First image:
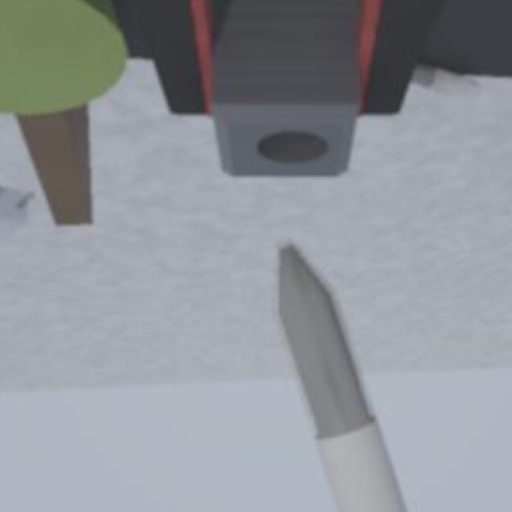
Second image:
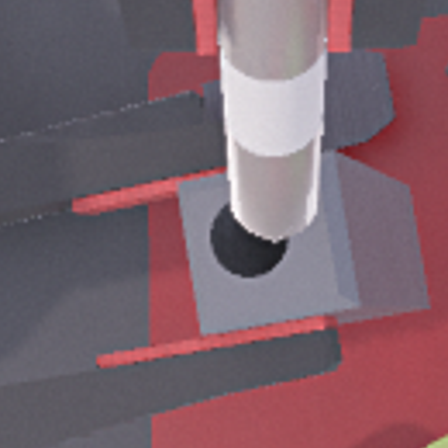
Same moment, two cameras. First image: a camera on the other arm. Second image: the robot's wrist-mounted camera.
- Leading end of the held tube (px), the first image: (284, 242)
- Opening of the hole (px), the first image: (292, 147)
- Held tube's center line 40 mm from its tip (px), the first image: (360, 473)
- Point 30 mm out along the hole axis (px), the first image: (293, 331)
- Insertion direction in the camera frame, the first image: [0.00, -0.96, 0.28]
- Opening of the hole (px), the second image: (249, 236)
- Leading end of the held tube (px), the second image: (274, 231)
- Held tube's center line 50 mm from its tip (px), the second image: (273, 22)
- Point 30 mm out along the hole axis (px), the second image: (181, 224)
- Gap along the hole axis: 13.3 mm
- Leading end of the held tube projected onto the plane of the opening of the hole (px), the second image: (299, 236)
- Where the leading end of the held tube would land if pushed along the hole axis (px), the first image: (284, 167)
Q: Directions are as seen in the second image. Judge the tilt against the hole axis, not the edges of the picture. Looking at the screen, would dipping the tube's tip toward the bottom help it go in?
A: No
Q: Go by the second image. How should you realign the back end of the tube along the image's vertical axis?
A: Tilt it down
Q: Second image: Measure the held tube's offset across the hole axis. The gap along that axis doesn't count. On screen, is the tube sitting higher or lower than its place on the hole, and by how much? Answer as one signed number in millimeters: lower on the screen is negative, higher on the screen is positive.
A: +1.4 mm
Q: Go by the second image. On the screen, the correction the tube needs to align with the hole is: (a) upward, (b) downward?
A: (b) downward
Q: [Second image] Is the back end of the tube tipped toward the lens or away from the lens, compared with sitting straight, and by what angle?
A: Toward the lens, 10.3°
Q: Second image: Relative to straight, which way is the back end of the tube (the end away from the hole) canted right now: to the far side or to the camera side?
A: Camera side
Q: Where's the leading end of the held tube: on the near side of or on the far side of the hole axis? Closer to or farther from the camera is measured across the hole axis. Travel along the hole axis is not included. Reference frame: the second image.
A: Near side
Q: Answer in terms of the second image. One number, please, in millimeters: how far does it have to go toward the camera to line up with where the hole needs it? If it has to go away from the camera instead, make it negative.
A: -7.2 mm
